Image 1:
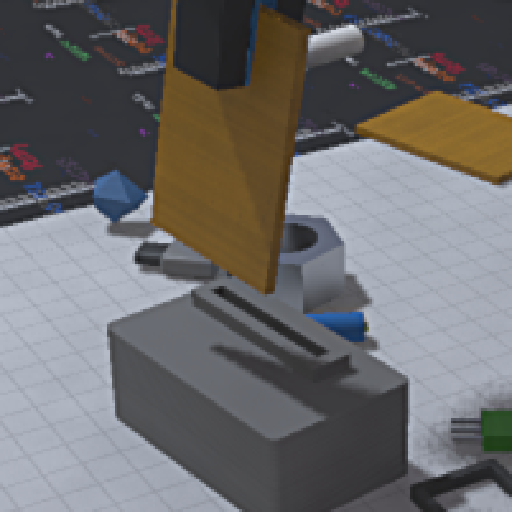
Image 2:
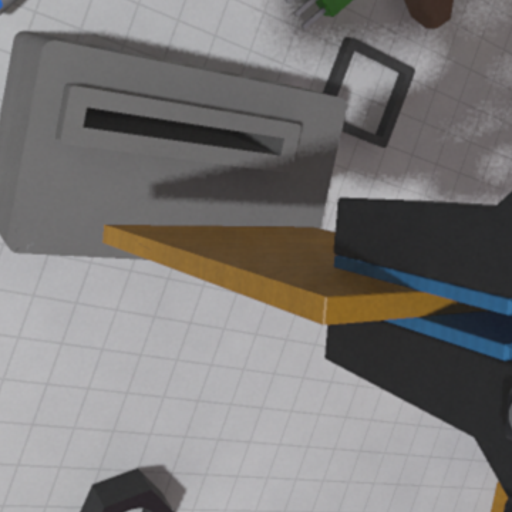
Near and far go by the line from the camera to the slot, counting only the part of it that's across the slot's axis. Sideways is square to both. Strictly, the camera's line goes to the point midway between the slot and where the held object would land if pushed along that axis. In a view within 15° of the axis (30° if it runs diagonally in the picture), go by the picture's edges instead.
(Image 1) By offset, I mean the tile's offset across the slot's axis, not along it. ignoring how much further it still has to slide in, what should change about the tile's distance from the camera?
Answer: make it farther

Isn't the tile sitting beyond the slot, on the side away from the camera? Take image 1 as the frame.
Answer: No

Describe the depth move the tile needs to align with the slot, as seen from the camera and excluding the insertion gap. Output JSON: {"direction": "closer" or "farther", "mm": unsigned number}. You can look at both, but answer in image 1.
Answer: {"direction": "farther", "mm": 10}

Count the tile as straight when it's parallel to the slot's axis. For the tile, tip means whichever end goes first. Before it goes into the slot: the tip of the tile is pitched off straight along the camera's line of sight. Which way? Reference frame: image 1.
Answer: Toward the lens

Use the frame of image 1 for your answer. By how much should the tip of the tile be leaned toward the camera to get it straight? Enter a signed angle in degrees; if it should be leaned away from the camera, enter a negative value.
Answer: -2°

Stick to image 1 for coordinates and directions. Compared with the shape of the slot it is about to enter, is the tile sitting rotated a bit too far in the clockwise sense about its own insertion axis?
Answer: No

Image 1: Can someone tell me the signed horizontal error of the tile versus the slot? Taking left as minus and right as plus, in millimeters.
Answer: -16 mm

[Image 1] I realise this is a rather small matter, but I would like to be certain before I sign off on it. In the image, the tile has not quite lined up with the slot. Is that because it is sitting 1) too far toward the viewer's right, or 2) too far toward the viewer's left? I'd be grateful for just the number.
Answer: 2

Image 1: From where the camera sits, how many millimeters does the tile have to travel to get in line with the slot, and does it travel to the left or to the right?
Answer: 16 mm, to the right

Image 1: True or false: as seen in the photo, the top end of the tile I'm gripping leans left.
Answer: False

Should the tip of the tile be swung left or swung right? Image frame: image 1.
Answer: It should be swung right.

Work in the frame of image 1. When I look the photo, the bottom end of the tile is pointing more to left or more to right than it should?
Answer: left
